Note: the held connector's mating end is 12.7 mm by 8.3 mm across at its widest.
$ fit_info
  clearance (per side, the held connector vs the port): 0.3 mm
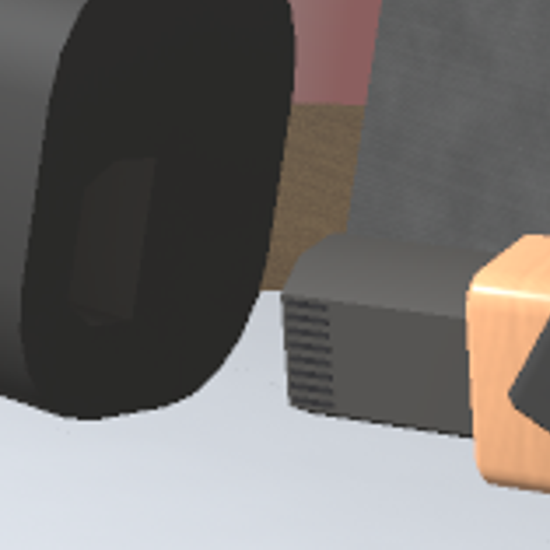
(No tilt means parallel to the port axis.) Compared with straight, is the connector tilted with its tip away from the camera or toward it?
It's tilted with its tip toward the camera.
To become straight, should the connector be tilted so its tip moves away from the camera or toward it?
It should be tilted so its tip moves away from the camera.
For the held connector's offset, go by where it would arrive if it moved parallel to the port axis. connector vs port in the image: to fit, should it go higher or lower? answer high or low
high
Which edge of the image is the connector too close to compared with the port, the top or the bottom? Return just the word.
bottom
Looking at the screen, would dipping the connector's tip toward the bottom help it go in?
No
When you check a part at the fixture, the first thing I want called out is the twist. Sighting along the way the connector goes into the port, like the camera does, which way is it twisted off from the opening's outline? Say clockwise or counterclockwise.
counterclockwise
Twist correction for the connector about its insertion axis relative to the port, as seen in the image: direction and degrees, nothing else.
clockwise 14°
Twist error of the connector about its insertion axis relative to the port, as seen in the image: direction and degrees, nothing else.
counterclockwise 14°
